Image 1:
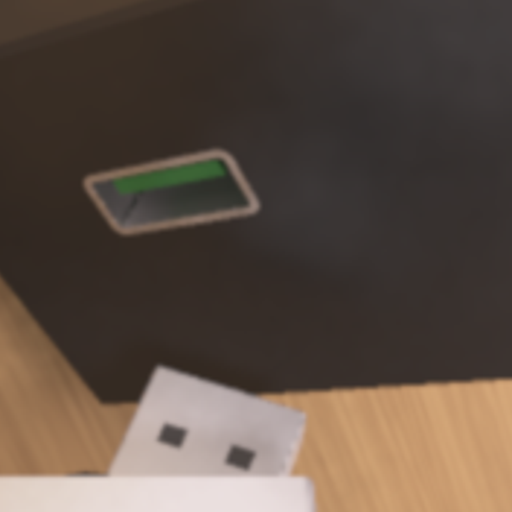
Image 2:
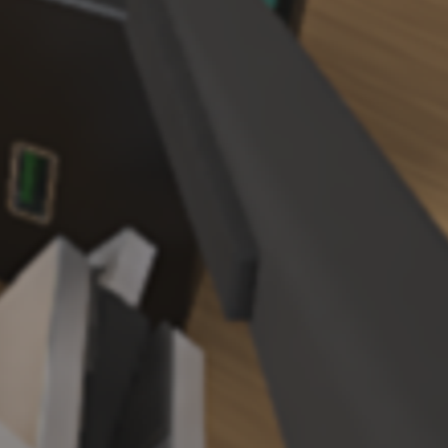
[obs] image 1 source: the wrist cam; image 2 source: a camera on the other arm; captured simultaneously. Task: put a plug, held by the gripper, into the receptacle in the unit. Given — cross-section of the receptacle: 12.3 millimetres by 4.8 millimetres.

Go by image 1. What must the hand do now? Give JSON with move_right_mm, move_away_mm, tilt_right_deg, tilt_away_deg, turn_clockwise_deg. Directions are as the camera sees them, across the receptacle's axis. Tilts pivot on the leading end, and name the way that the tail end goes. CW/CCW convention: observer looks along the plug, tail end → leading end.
{"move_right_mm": -10.9, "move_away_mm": -8.8, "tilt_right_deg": 0, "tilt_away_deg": 0, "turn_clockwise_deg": -32}
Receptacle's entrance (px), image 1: (169, 194)
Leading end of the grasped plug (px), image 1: (230, 404)
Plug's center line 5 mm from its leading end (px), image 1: (208, 455)
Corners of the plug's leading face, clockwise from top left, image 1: (157, 364), (307, 411), (301, 444), (157, 398)
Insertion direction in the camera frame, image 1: [0.36, -0.78, 0.50]
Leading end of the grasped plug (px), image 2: (115, 257)
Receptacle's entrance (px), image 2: (32, 183)
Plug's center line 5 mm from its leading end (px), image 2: (104, 286)
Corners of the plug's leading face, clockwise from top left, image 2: (75, 264), (129, 227), (156, 249), (101, 286)
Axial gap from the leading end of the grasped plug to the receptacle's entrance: 8.6 mm
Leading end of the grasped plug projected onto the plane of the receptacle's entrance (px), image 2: (132, 209)
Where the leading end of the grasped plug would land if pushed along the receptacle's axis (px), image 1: (265, 322)
